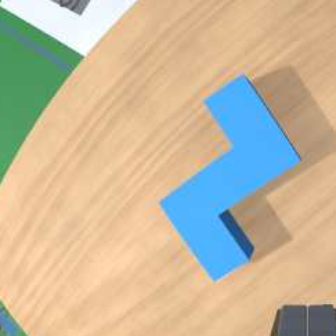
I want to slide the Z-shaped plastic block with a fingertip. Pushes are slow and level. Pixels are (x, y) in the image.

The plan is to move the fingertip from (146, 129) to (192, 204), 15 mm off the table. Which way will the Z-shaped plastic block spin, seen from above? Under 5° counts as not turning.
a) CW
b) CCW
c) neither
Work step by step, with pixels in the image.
In the image, it goes mostly down.
The center of mass is at (229, 179).
The push's line passes left of the center of mass.
Pushing down, left of the center of mass, turns it counterclockwise.
Answer: b
